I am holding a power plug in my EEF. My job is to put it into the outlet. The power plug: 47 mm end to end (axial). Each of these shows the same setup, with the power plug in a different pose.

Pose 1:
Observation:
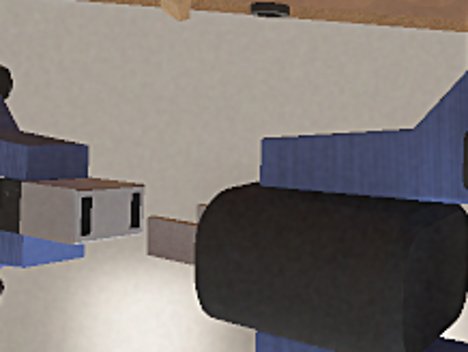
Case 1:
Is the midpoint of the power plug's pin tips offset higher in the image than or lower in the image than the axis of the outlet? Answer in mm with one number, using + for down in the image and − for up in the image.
0.8

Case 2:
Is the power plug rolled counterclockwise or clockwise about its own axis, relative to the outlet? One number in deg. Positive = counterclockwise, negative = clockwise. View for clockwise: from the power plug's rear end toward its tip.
4.3

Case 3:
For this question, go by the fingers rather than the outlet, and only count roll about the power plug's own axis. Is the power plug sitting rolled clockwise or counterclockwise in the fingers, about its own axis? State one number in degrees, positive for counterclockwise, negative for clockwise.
4.3

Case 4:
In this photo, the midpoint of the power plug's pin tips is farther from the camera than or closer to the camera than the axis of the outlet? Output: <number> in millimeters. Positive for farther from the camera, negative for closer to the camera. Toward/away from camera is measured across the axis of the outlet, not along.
-5.0
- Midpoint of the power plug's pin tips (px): (174, 227)

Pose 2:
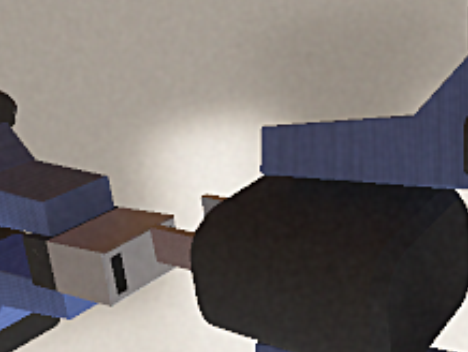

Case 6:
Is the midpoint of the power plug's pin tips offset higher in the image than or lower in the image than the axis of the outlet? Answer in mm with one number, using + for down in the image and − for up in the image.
-6.8

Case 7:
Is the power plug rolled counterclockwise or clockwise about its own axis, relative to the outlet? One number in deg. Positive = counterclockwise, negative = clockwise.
3.3

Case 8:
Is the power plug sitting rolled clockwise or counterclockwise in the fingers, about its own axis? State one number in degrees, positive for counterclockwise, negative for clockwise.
19.8

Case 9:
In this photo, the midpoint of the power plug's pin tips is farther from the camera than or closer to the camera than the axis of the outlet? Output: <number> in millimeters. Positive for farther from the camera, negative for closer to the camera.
-3.3
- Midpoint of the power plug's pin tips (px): (180, 226)

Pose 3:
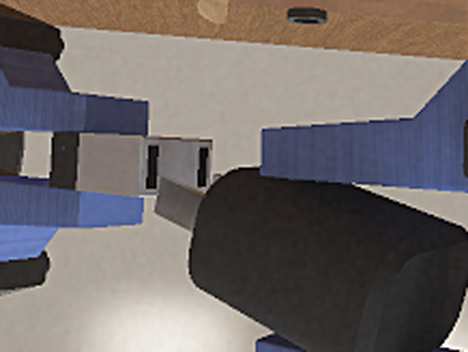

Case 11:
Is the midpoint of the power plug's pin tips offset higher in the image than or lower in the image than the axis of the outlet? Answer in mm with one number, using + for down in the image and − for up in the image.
4.1

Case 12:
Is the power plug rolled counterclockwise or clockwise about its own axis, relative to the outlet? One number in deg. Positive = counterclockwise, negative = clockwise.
2.2

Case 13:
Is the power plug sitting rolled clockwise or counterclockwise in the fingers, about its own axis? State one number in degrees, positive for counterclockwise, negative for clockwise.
-0.2
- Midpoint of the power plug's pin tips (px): (186, 191)
